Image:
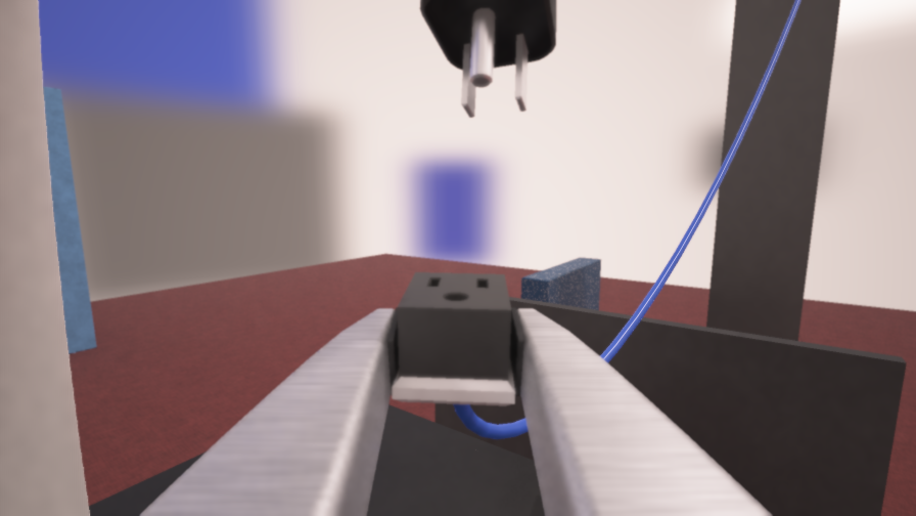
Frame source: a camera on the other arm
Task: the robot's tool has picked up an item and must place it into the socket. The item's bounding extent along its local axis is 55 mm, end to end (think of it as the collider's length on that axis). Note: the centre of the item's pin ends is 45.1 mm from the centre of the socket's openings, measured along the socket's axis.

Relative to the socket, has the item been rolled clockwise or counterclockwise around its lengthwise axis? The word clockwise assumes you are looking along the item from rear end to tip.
clockwise
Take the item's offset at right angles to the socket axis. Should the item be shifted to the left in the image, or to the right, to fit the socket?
It should be shifted to the left.
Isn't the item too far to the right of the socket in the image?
Yes
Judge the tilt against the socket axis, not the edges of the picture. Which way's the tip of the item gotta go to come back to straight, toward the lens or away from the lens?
Away
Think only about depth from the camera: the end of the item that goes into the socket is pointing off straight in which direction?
Toward the camera
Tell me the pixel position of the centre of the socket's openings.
(457, 288)
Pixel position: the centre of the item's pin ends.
(488, 97)
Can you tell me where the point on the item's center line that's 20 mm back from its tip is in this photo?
(491, 17)
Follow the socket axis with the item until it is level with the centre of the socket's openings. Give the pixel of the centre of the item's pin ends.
(483, 289)
